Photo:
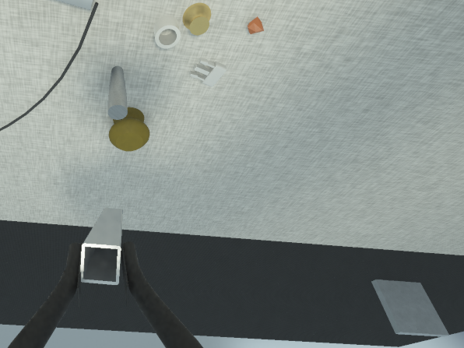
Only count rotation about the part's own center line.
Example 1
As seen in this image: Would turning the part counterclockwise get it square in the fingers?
Yes
